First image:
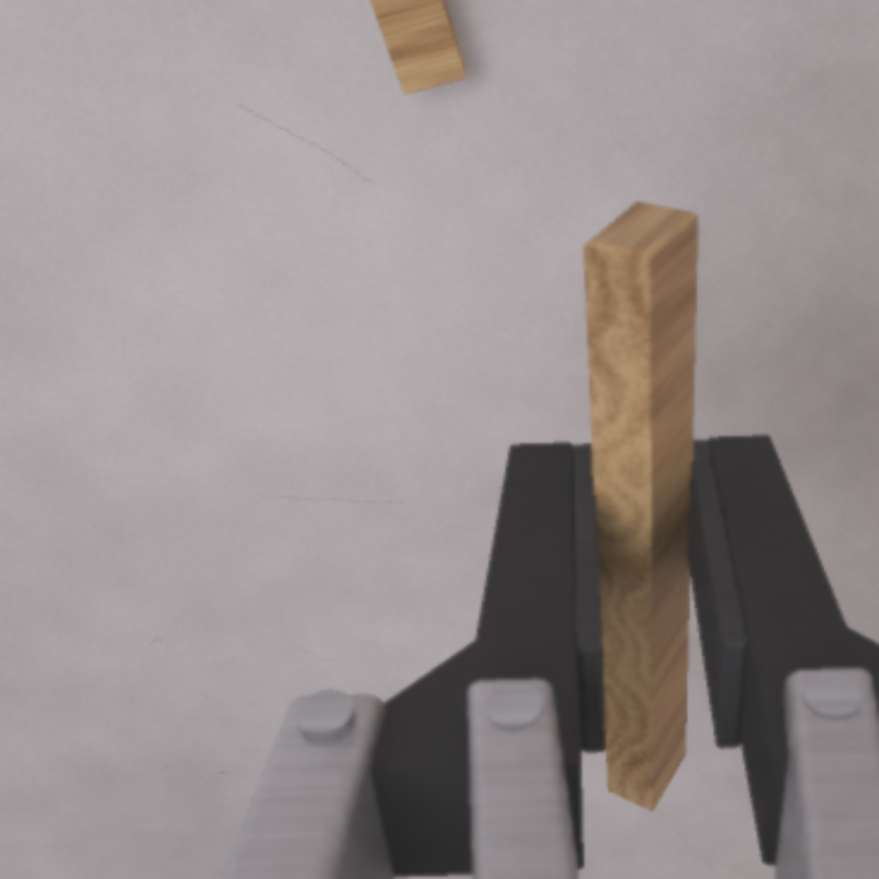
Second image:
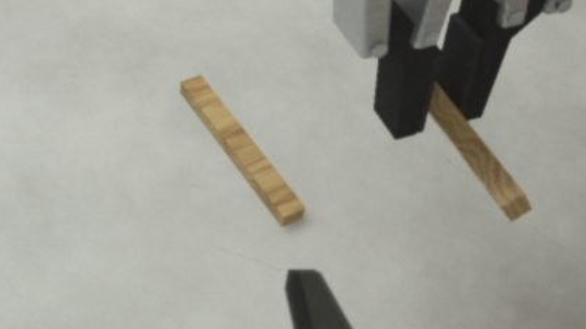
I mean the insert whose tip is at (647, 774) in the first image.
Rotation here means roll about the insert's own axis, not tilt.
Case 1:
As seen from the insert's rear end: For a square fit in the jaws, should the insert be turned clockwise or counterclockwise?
Counterclockwise

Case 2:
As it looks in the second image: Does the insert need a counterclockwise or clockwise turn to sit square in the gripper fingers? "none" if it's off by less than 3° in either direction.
Clockwise

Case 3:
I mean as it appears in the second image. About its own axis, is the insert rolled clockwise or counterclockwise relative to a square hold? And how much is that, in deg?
Counterclockwise, 30.8°

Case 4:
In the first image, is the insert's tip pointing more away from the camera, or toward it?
Away
